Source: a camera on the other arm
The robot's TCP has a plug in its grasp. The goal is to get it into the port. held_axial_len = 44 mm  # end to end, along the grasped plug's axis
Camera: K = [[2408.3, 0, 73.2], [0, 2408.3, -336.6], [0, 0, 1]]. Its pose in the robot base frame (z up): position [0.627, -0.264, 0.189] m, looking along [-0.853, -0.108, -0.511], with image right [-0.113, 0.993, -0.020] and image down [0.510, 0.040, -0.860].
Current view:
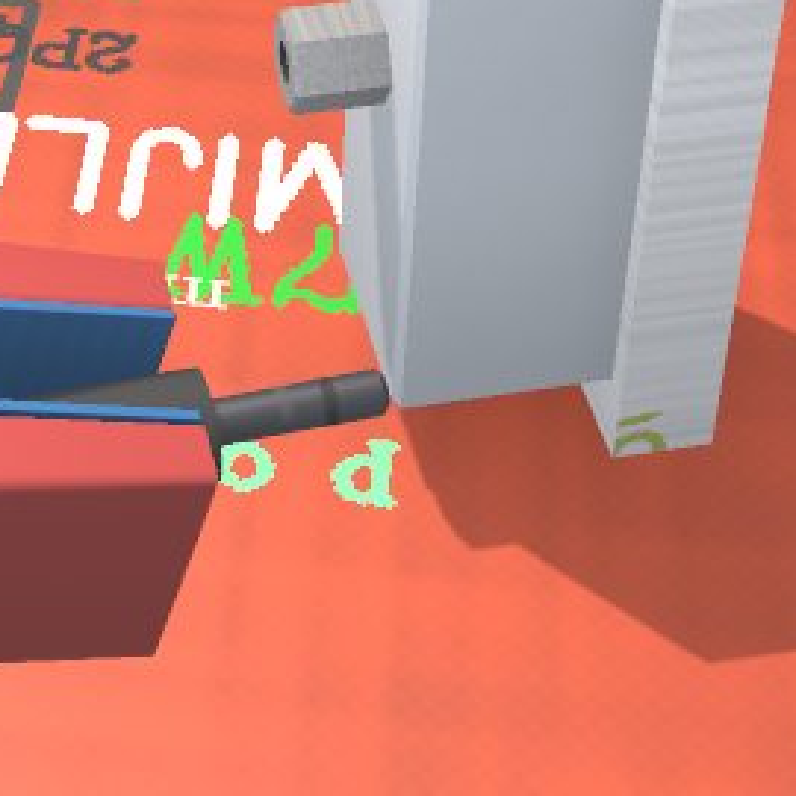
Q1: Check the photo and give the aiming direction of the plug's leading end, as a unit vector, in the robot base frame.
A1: [-0.32, 0.95, 0.00]

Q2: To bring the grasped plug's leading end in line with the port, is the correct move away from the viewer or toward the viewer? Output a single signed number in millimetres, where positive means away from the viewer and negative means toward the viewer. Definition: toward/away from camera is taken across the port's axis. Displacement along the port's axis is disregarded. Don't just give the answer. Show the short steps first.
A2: Leading end at (385, 391), port at (284, 62)
Gap along the axis ≈ 2.3 mm
Pushed straight in, it lands at (414, 387)
Its miss has a component of 81.0 px toward the viewer
Scale that way ≈ 2.43 px/mm
Offset = 81.0 / 2.43 = 33.3 mm
=> 33.3

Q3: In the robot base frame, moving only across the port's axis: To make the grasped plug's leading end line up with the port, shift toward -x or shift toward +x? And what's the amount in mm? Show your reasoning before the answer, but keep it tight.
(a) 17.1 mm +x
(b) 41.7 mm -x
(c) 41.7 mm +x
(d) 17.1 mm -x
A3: Move toward the bottom of the picture ≈ -27.5 mm, along [0.68, 0.19, -0.71]
Move away from the viewer ≈ 33.4 mm, along [-0.69, -0.19, -0.70]
x: -27.5 × 0.68 + 33.4 × -0.69 = -41.7 mm
=> b

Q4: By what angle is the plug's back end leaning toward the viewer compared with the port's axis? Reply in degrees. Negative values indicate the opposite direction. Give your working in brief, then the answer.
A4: If it were straight, the plug would be seen about 78° from end-on
It's seen about 76° from end-on
Its back end leans 78 - 76 = 2° toward the viewer, so its leading end points away from the viewer
=> 2

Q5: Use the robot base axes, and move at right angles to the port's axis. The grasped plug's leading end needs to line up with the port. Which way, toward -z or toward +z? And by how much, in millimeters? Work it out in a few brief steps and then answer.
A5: Move toward the bottom of the picture ≈ -27.5 mm, along [0.68, 0.19, -0.71]
Move away from the viewer ≈ 33.4 mm, along [-0.69, -0.19, -0.70]
z: -27.5 × -0.71 + 33.4 × -0.7 = -3.9 mm
=> -z, 3.9 mm

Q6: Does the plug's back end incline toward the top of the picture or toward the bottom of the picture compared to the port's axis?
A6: down

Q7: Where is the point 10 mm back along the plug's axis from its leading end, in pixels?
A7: (258, 414)

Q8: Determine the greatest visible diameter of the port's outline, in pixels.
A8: 43 px

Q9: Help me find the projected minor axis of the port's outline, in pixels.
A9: 8 px

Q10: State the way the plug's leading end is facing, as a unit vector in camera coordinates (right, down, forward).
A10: [0.98, -0.13, 0.17]

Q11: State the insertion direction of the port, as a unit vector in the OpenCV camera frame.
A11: [0.99, -0.10, 0.12]
